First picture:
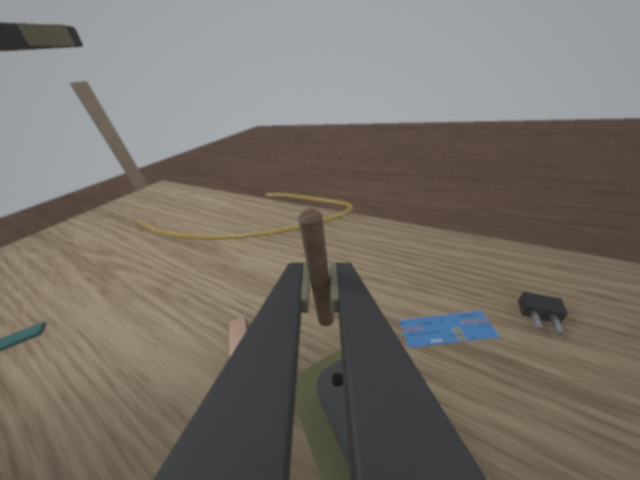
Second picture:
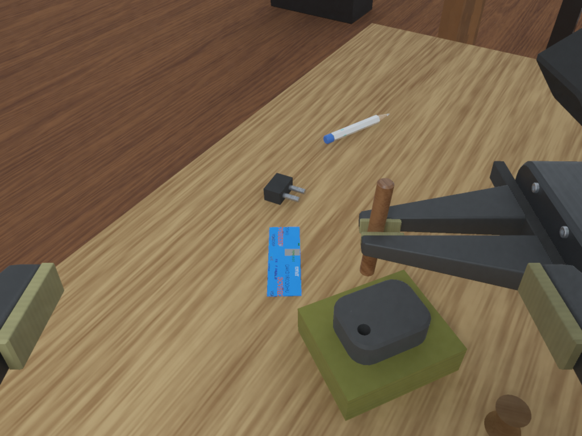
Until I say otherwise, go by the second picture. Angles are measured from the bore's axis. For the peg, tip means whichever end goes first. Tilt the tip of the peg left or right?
Right

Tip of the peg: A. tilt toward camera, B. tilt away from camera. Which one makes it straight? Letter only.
B

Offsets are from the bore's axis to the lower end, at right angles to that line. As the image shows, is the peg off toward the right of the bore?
No

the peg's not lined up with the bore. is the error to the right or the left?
to the left

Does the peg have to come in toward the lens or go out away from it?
out
